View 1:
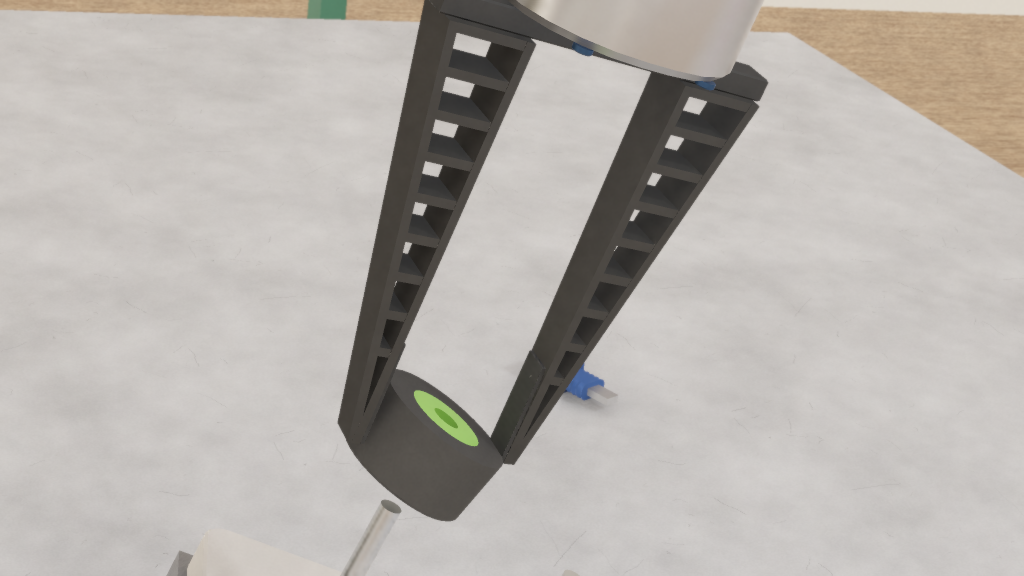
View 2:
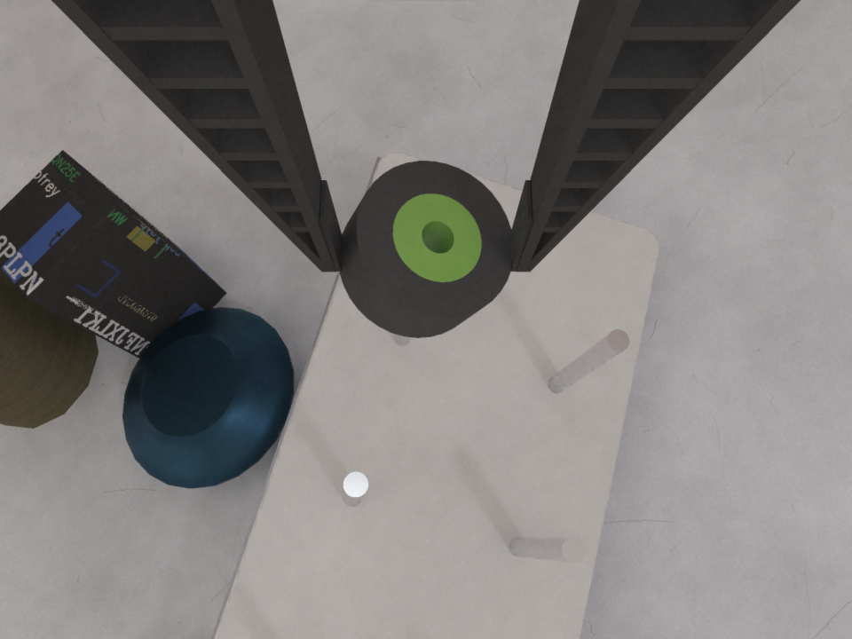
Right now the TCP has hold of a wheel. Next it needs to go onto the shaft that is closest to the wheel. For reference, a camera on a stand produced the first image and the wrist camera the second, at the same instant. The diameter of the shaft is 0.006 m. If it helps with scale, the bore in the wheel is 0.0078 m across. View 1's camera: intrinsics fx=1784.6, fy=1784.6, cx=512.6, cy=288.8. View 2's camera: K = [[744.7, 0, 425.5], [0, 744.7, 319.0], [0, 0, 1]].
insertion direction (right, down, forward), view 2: [-0.11, 0.28, 0.95]
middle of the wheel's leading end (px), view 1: (399, 472)
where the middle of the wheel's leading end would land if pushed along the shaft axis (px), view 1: (382, 504)
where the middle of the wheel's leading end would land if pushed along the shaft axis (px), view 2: (408, 278)
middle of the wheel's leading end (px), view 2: (411, 265)
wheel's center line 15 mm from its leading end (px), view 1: (436, 430)
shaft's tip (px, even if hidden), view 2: (419, 278)
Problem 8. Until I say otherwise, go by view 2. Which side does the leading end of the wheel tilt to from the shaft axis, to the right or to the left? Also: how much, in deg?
left, 13°
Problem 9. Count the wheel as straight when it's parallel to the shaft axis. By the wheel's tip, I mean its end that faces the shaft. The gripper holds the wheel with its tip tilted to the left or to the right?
The tip is tilted to the left.
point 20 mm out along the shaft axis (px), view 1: (425, 445)
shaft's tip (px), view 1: (391, 506)
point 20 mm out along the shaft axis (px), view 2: (427, 251)
